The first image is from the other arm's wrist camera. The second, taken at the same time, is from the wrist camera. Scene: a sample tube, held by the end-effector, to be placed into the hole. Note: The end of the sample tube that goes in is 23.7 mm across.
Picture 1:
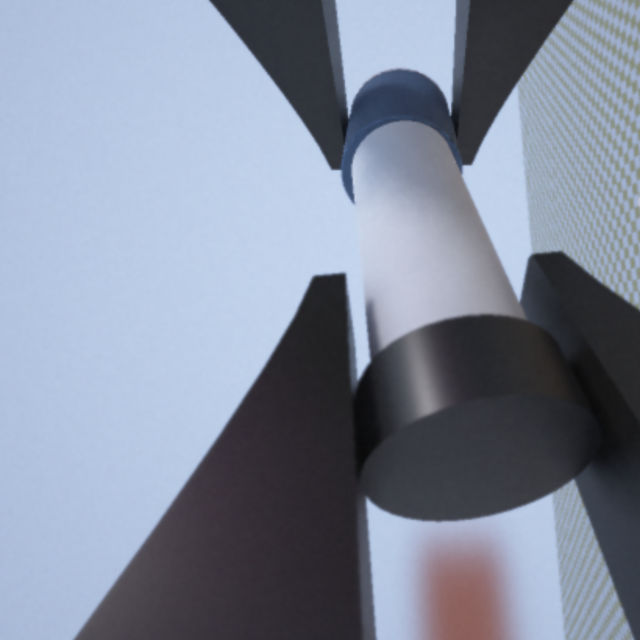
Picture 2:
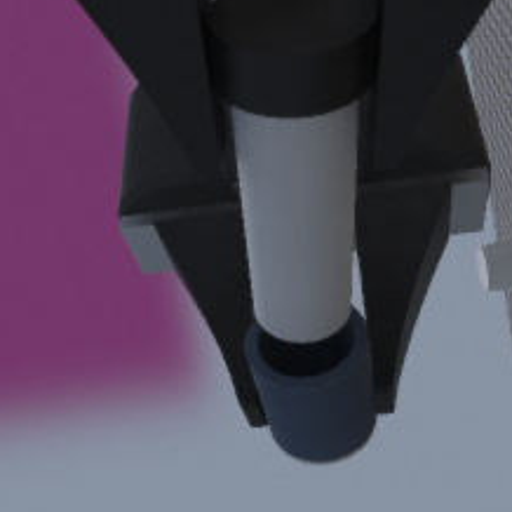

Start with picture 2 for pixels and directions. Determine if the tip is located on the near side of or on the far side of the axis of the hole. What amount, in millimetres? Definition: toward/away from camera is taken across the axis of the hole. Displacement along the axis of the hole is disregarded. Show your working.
Picture 2: tip at (302, 307), hole at (306, 337)
Picture 1: tip at (402, 167), hole at (401, 175)
Let g be the gap along the axis, d the offset away from picture 2's camera, and s the offset to the right in picture 2
s ≈ 0.7 mm
In picture 2 it looks 7.4 mm out along the axis: 0.65 g + 0.76 d = 7.4
In picture 1 it looks -1.8 mm out along the axis: 0.48 g - 0.87 d - 0.1 s = -1.8
Solving: g = 5.5 mm, d = 5.0 mm
=> far side, 5.0 mm
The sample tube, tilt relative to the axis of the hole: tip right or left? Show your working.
Tip at (302, 307)
50 mm back along its center line: (295, 132)
If it were straight, that would be at (267, 134)
The difference has a component of 28.0 px right
At about 5.22 px/mm, that's 28.0 / 5.22 = 5.4 mm
Its back end leans asin(5.4 / 50) = 6° that way, so its tip points left
=> left
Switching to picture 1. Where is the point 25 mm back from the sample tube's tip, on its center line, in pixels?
(418, 228)
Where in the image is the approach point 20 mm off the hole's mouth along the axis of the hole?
(403, 220)
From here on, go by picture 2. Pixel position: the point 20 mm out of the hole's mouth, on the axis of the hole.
(294, 281)
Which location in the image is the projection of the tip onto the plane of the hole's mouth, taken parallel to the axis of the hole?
(305, 322)
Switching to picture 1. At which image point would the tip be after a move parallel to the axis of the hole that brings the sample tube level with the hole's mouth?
(401, 157)
